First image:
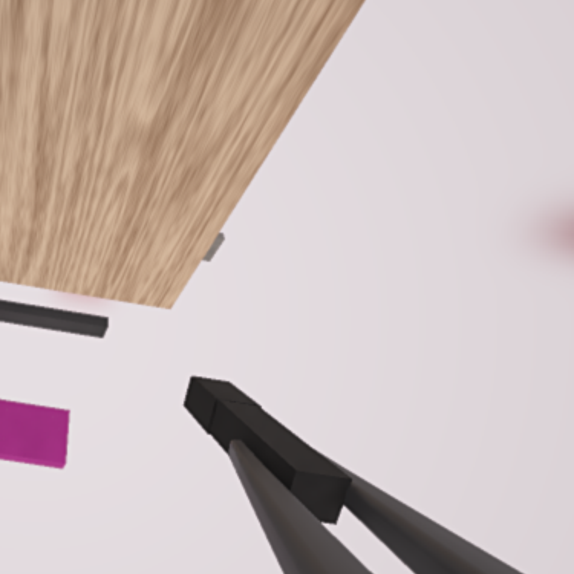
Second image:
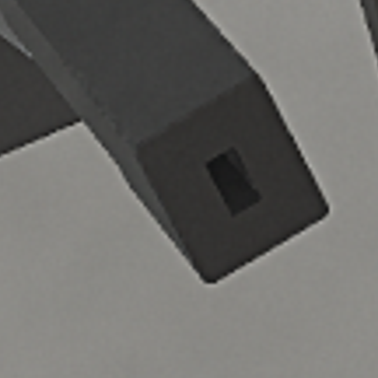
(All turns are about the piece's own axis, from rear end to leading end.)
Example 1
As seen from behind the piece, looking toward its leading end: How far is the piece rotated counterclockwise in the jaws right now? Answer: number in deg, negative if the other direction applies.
-7
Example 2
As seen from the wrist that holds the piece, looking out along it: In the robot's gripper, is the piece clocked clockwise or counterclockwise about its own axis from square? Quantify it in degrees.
Clockwise, 7°
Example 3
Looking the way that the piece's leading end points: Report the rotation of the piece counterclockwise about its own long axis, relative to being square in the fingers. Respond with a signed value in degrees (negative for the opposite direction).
-7
